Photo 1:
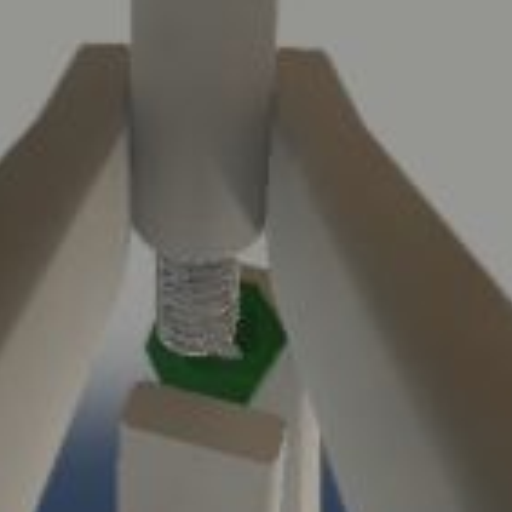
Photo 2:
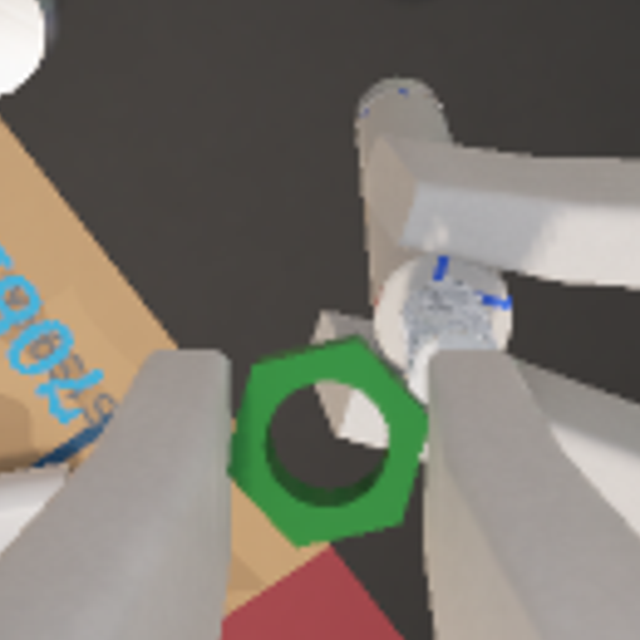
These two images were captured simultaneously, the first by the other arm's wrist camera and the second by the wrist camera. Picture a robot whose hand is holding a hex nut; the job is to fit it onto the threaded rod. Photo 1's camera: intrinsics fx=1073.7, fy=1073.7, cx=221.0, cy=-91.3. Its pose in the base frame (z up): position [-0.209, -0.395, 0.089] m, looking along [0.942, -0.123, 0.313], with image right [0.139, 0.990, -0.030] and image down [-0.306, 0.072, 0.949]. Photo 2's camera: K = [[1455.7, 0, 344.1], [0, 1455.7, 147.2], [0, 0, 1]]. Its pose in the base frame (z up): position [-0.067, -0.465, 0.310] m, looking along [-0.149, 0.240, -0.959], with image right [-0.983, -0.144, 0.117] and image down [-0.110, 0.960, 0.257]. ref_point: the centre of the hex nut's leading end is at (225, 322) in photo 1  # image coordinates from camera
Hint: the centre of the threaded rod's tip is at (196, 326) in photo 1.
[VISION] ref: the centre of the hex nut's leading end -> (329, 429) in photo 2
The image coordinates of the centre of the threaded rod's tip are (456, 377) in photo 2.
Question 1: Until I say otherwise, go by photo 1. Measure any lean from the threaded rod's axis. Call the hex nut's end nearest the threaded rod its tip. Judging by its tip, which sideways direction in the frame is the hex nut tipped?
Right
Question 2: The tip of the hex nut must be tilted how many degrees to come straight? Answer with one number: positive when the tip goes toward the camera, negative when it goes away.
-6°
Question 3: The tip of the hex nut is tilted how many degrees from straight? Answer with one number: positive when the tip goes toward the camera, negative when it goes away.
+6°
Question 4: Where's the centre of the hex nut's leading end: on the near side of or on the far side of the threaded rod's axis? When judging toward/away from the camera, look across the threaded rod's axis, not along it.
Far side
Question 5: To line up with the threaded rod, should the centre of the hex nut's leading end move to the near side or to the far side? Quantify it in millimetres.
12 mm to the near side
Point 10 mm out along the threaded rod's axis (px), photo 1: (194, 386)
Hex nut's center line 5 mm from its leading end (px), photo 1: (214, 345)
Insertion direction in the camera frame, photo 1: [0.03, -0.91, -0.42]
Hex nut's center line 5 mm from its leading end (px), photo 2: (327, 438)
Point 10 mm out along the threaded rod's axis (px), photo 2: (465, 418)
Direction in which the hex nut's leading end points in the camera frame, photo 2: [0.02, 0.05, 1.00]
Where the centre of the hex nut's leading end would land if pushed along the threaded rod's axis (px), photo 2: (329, 380)
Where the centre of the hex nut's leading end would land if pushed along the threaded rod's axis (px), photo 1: (227, 256)
